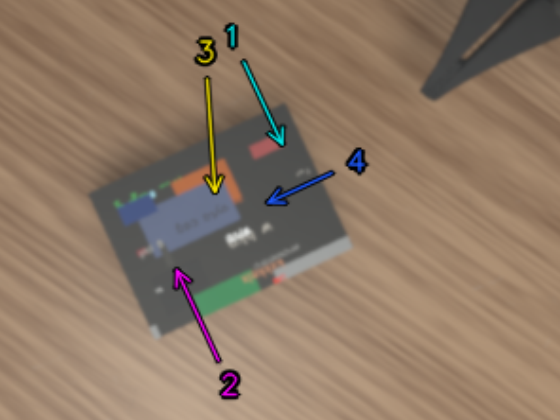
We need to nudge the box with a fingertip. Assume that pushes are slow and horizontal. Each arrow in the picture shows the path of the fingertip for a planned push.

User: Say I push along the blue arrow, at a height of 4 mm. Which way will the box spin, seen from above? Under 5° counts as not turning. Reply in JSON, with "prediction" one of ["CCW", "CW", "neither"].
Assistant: {"prediction": "neither"}

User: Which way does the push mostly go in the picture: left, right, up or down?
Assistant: left

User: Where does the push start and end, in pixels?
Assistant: From (332, 172) to (268, 202)
